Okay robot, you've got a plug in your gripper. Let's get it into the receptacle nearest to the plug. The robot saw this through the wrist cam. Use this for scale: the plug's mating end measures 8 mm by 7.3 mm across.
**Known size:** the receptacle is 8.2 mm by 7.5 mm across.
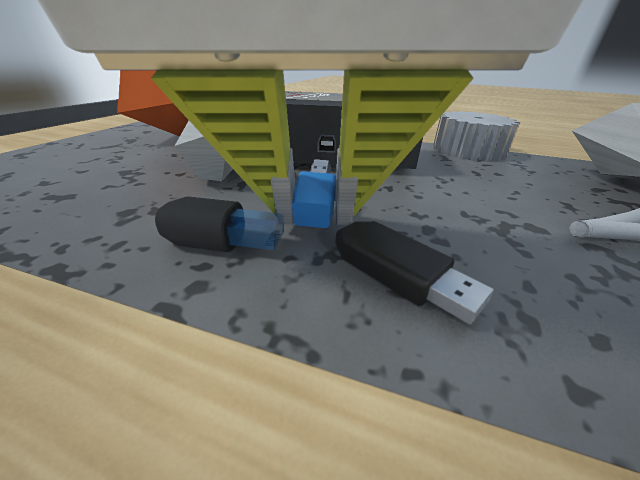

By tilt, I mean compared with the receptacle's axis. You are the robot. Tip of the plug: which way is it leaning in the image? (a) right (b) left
a
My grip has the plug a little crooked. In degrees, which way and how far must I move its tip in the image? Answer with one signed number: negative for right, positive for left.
4°
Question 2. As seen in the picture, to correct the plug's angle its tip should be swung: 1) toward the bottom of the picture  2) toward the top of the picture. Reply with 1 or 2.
1
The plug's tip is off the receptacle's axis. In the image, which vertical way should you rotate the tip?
Down
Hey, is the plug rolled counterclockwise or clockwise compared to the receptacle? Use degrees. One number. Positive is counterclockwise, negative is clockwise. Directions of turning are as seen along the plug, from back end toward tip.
0
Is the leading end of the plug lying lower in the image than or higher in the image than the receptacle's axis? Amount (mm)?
Higher, 1 mm
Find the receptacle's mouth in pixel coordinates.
[326, 143]
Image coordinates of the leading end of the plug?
[321, 167]
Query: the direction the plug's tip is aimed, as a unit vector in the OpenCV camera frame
[0.13, -0.73, 0.68]
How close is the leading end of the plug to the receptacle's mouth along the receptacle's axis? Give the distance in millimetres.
41 mm
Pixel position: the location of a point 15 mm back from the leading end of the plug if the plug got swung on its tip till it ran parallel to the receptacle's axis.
[319, 181]
